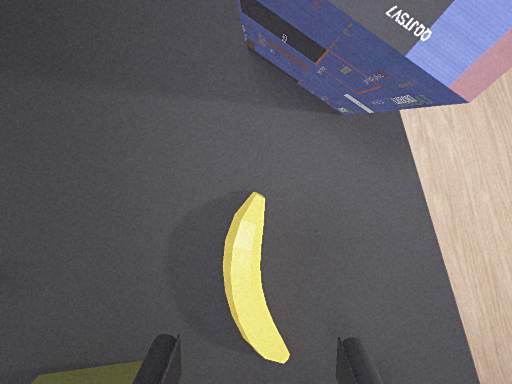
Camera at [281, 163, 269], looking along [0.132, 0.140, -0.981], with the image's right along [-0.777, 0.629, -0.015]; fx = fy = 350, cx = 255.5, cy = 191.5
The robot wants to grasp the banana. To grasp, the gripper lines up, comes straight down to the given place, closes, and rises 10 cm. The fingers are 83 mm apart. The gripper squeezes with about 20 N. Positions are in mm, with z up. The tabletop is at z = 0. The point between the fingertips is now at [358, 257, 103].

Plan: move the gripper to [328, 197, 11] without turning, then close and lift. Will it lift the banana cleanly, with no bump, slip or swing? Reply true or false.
false

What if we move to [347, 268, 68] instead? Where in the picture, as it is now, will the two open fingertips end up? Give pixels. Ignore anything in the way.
[217, 320] and [348, 322]

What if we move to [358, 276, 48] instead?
[216, 321] and [336, 323]

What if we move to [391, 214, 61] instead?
[112, 293] and [240, 295]

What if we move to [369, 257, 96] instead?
[168, 357] and [317, 360]
